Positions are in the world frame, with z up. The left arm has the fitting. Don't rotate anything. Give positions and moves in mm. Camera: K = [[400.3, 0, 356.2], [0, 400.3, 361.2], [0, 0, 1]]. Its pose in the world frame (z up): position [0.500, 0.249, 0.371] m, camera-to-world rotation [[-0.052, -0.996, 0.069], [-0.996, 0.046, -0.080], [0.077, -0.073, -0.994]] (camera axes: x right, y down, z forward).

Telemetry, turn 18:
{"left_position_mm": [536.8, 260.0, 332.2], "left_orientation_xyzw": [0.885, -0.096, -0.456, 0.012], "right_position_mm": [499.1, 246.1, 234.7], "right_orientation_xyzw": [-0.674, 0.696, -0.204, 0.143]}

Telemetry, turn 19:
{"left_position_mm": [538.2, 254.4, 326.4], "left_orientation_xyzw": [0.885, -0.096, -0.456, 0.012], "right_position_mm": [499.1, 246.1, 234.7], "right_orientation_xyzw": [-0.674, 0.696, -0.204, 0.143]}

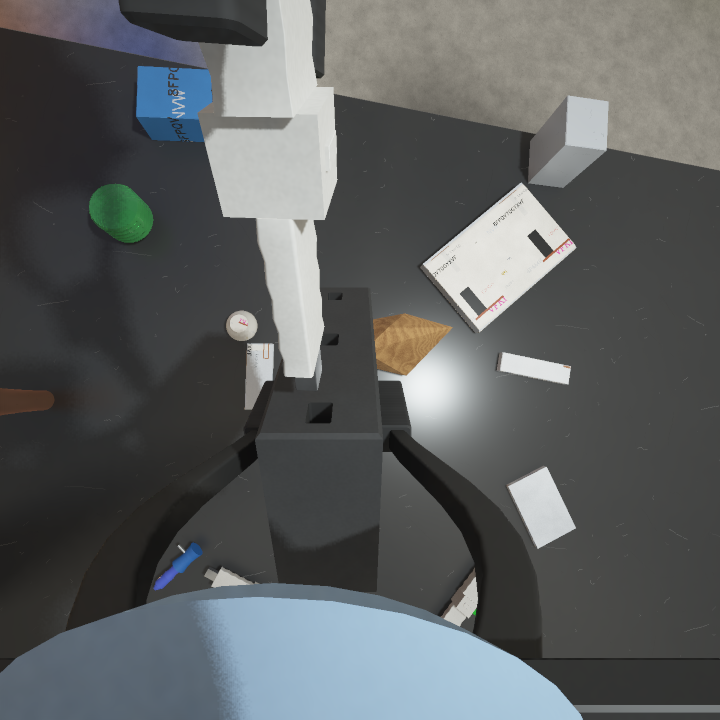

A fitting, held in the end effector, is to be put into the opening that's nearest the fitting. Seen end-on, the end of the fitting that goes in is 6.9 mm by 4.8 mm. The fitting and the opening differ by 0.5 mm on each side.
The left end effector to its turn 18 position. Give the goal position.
[536.8, 260.0, 332.2]
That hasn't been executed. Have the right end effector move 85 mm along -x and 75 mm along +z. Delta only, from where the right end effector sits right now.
[-85.0, 0.0, 75.0]
